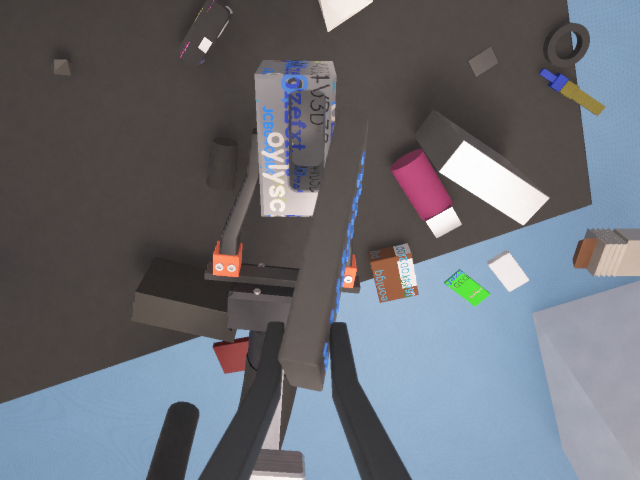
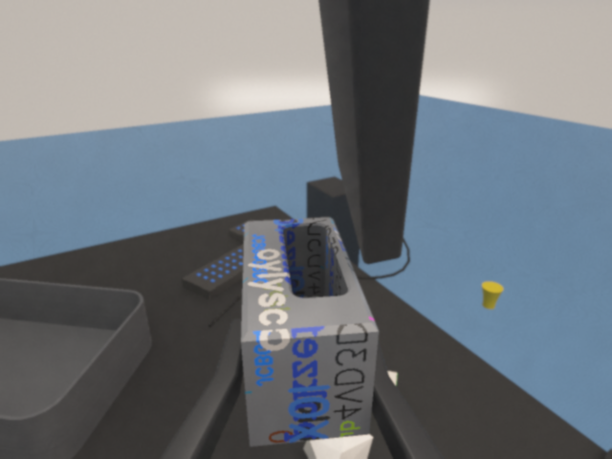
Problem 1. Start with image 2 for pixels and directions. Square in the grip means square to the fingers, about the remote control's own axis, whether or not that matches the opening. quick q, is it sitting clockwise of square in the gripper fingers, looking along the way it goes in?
no

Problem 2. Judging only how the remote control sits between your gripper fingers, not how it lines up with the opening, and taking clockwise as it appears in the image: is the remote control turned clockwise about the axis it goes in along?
No

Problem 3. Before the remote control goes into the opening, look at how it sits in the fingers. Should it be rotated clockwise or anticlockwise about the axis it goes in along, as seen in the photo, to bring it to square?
It should be rotated clockwise.

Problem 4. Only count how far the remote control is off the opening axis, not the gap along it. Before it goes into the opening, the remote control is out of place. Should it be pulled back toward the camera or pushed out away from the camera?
Pulled back

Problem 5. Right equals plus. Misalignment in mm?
20 mm

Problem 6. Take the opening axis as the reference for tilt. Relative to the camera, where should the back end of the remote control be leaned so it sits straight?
Away from the camera

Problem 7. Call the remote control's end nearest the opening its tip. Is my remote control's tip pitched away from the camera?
Yes.

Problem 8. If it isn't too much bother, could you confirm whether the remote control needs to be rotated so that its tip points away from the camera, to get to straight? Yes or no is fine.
No

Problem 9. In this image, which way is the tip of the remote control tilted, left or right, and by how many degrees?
Right, 5 degrees
